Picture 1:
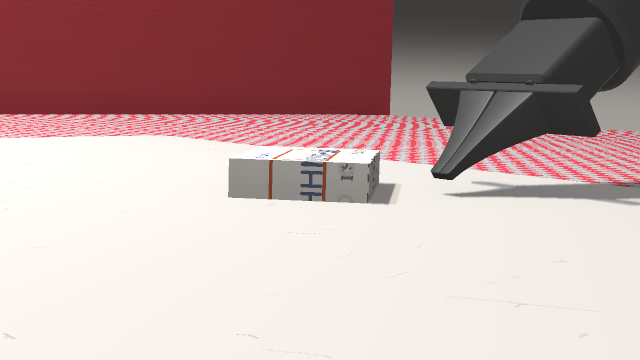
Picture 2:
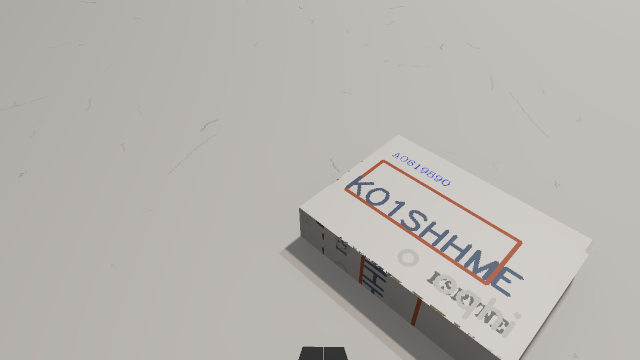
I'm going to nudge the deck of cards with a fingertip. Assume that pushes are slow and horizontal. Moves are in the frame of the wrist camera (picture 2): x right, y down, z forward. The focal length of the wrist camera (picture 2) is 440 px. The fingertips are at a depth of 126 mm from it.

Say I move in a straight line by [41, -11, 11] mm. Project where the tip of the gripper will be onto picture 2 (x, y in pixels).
[454, 303]

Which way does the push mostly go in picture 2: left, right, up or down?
right

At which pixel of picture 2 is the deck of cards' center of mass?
[437, 238]

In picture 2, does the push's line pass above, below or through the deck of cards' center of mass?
Below it

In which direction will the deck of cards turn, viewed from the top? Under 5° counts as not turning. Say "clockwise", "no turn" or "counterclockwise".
counterclockwise
